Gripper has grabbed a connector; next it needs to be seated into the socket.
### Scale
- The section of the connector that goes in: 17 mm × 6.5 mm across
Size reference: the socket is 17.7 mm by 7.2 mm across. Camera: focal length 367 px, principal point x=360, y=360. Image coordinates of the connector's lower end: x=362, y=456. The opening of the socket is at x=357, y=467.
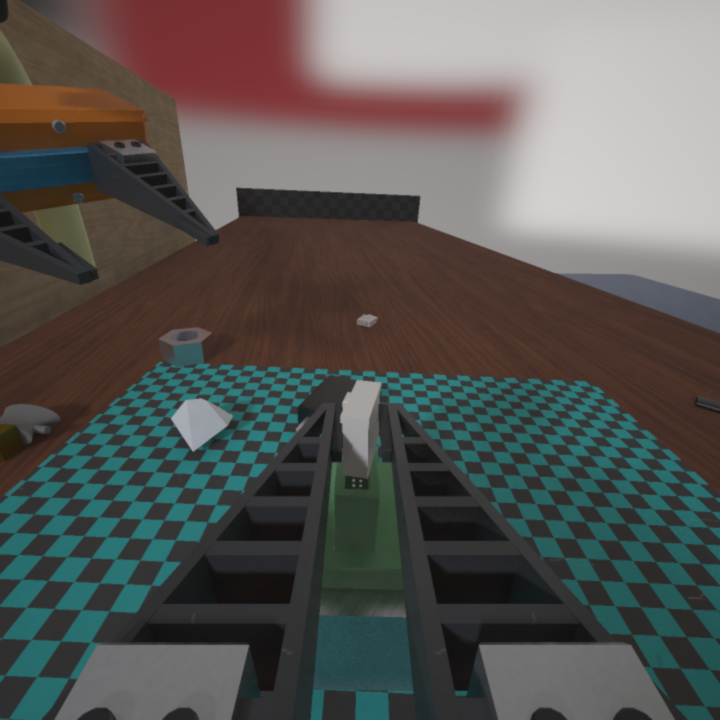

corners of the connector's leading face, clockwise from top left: x=357, y=437, x=378, y=439, x=367, y=479, x=343, y=475
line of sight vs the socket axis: 48°
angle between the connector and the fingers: 90°
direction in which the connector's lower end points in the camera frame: [0.00, 0.90, 0.43]
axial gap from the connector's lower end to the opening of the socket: 8 mm
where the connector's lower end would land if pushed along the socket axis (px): x=361, y=477
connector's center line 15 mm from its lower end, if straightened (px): x=364, y=412
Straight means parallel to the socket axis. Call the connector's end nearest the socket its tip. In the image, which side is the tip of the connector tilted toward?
Right
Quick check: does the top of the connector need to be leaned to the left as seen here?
No.
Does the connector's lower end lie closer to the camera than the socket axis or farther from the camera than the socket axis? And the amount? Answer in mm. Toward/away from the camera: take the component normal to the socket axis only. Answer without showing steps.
closer, 4 mm
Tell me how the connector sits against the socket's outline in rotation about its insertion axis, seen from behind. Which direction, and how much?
Clockwise, 12 degrees
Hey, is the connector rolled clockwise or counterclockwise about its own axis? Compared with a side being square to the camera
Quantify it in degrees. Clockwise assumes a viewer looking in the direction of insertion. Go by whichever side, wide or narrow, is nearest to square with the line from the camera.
clockwise, 12°
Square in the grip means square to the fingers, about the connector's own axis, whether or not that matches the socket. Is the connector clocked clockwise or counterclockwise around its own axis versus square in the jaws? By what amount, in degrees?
clockwise, 12°
